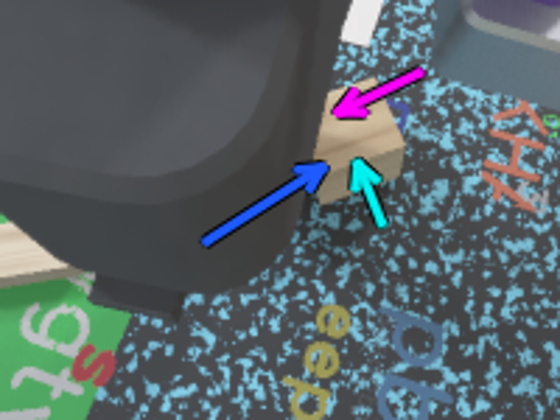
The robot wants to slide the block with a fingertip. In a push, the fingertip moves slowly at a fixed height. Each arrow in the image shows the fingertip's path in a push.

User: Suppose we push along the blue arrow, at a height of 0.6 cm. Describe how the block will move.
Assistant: It slides along with almost no turn.
